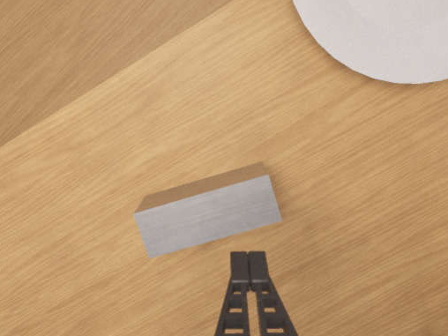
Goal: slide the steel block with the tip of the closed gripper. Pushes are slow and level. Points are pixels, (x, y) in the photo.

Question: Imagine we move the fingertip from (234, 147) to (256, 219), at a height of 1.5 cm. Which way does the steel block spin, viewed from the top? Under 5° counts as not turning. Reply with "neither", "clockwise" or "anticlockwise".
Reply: clockwise
